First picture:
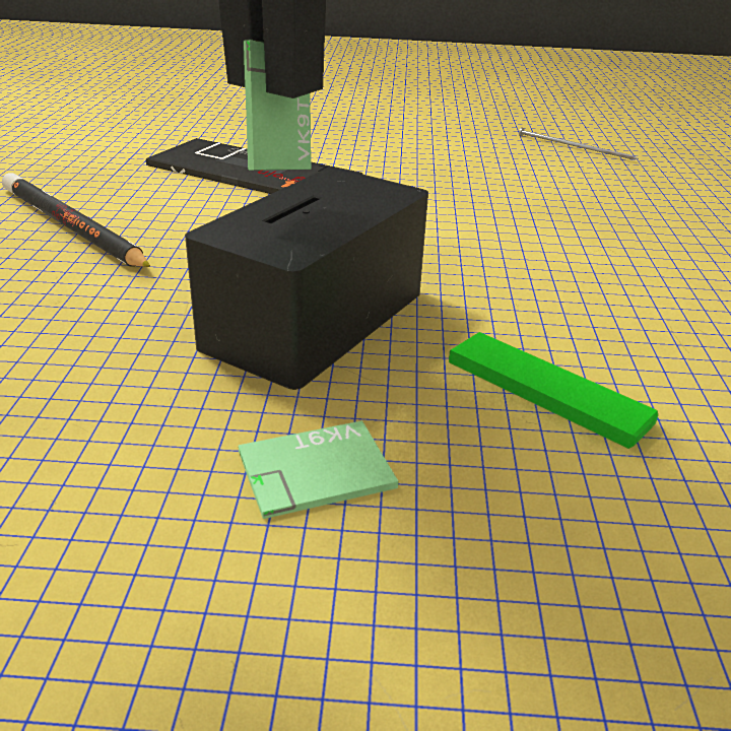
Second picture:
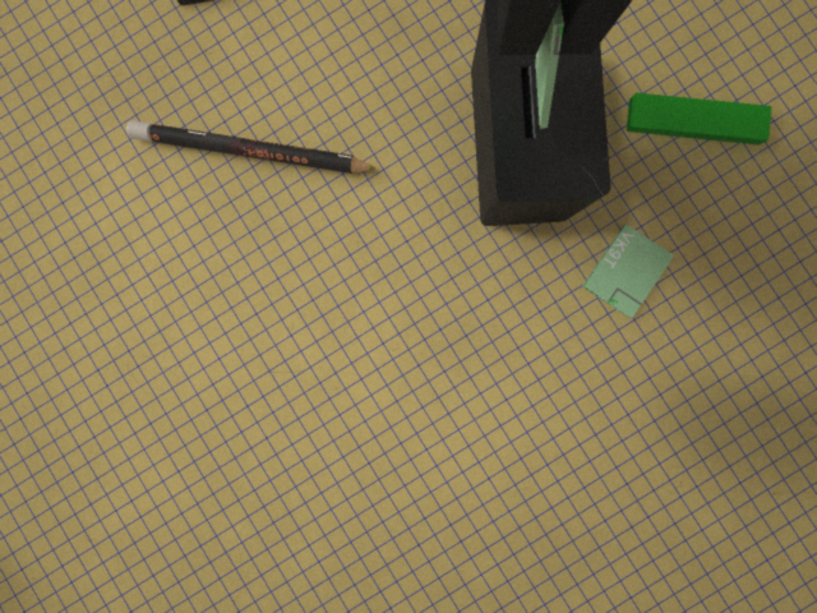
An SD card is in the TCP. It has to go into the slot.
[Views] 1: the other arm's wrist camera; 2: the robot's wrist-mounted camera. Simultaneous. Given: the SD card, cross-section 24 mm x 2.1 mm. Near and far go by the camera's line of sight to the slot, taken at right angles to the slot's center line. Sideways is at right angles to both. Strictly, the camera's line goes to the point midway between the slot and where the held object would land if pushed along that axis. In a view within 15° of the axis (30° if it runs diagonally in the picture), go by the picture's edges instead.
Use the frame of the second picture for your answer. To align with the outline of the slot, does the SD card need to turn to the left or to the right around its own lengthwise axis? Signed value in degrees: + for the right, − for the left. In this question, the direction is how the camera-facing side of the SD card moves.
3

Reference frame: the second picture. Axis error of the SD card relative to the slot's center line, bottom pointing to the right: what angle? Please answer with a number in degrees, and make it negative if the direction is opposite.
17

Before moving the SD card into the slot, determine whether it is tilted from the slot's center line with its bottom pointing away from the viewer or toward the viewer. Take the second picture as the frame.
toward

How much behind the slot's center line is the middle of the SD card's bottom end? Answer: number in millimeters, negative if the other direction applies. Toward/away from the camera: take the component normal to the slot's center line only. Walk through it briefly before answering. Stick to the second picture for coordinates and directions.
The second picture: bottom at (541, 95), slot at (527, 101)
The first picture: bottom at (280, 169), slot at (293, 208)
Let g be the gap along the axis, d the offset away from the second picture's camera, and s the offset to the right in the second picture
s ≈ 2.8 mm
In the second picture it looks 3.0 mm out along the axis: 0.54 g + 0.84 d - 0.01 s = 3.0
In the first picture it looks 10.6 mm out along the axis: 0.93 g + 0.14 d - 0.34 s = 10.6
Solving: g = 13.2 mm, d = -4.8 mm
=> -4.8
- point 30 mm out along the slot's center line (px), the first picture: (291, 103)
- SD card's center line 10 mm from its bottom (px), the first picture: (280, 132)
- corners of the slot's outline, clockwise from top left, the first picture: (263, 220), (314, 195), (320, 197), (270, 222)
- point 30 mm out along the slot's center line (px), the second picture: (560, 36)
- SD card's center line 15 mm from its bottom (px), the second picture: (546, 51)
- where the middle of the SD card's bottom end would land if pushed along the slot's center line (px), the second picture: (528, 117)
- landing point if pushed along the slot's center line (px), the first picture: (282, 214)
